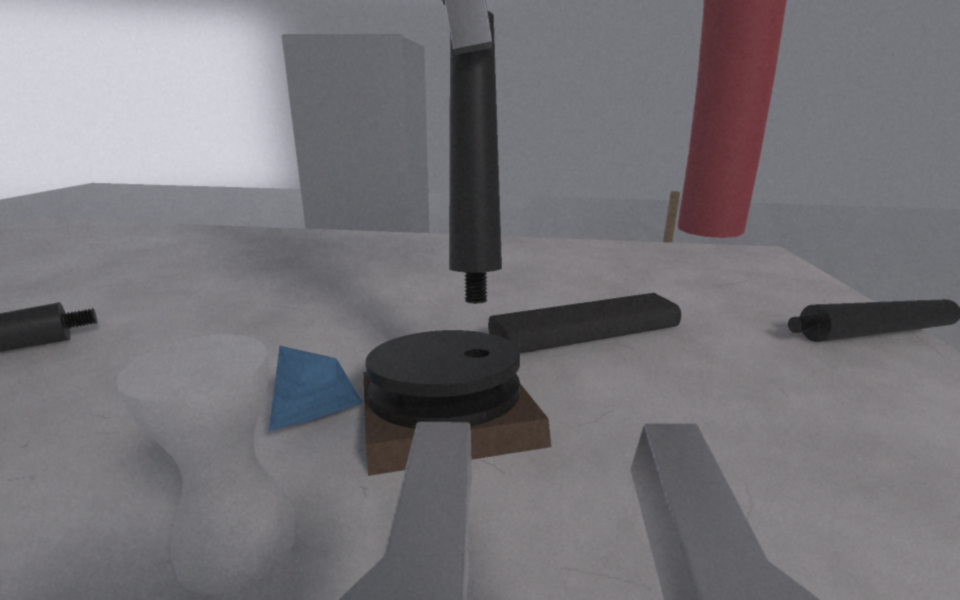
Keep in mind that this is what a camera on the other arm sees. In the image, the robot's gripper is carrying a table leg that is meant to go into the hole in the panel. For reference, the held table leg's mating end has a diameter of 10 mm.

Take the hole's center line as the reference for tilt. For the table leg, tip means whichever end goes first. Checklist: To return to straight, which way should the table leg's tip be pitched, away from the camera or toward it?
The tip should be pitched 2° away from the camera.
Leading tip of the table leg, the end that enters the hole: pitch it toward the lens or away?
Away
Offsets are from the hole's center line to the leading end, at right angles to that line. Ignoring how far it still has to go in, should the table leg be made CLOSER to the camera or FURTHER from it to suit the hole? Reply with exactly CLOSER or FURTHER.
FURTHER
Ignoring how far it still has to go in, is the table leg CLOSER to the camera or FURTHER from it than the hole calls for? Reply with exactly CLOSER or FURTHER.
CLOSER
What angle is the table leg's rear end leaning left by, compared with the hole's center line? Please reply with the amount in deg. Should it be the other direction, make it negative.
-1
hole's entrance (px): x=476, y=353
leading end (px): x=476, y=301
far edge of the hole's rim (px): x=476, y=348
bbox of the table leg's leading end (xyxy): [464, 299, 487, 303]
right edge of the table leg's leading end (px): x=487, y=301
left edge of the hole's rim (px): x=464, y=353
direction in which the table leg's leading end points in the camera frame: [0.01, 0.98, 0.21]
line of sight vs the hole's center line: 70°
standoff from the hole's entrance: 25.5 mm
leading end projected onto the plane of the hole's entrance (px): x=477, y=357
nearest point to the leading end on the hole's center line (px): x=475, y=298
